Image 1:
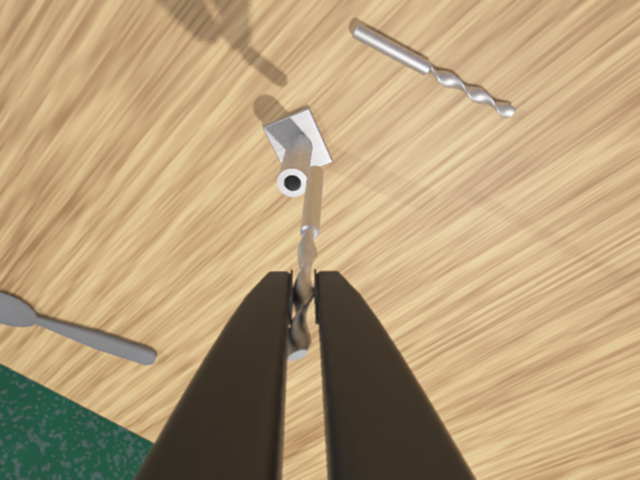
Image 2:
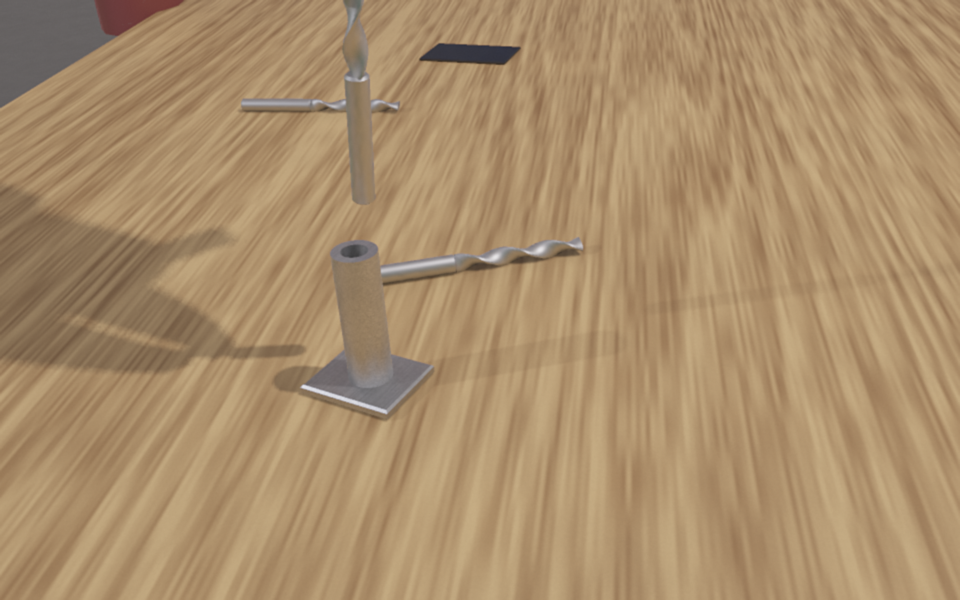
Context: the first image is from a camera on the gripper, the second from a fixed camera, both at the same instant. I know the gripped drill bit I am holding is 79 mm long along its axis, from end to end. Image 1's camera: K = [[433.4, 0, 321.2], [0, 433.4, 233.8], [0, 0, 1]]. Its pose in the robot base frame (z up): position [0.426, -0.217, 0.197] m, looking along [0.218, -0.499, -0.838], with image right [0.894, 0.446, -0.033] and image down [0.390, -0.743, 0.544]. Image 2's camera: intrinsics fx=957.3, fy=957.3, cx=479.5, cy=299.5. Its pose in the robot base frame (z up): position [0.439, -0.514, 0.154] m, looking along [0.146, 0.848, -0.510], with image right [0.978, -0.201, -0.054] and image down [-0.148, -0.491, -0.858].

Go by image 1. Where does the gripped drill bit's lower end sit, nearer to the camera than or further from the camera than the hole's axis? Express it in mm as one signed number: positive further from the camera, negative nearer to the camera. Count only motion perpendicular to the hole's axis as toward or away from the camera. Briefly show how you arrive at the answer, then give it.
Image 1: leading end at (315, 171), hole at (292, 183)
Image 2: leading end at (363, 200), hole at (354, 251)
Let g be the gap along the axis, d the offset away from image 1's camera, and s the offset to the right in image 1
s ≈ 8.1 mm
In image 1 it looks -6.0 mm out along the axis: 0.45 g + 0.89 d - 0.05 s = -6.0
In image 2 it looks 12.9 mm out along the axis: 0.89 g - 0.43 d + 0.15 s = 12.9
Solving: g = 8.1 mm, d = -10.4 mm
Answer: -10.4
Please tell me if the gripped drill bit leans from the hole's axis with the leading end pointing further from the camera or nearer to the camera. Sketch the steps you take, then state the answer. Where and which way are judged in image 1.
Leading end at (315, 171)
50 mm back along its center line: (306, 267)
If it were straight, that would be at (307, 248)
The difference has a component of 20.3 px further from the camera
At about 2.89 px/mm, that's 20.3 / 2.89 = 7.0 mm
Its back end leans asin(7.0 / 50) = 8° that way, so its leading end points nearer to the camera
Answer: Nearer
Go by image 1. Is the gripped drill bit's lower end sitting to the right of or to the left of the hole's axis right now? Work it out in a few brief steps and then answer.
Leading end at (315, 171), hole at (292, 183)
Gap along the axis ≈ 8.1 mm
Pushed straight in, it lands at (316, 162)
Its miss has a component of 20.6 px to the right
Scale that way ≈ 2.55 px/mm
Offset = 20.6 / 2.55 = 8.1 mm
Answer: Right
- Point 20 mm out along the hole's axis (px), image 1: (287, 207)
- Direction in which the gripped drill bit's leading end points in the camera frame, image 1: [0.04, -0.66, 0.75]
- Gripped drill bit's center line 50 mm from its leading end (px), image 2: (353, 14)
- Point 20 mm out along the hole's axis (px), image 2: (344, 178)
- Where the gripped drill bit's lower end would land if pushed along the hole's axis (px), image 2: (367, 227)
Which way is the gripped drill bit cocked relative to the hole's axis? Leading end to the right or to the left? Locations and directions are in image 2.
Left
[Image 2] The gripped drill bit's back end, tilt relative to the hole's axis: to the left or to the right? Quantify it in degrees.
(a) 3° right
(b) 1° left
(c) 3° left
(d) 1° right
a
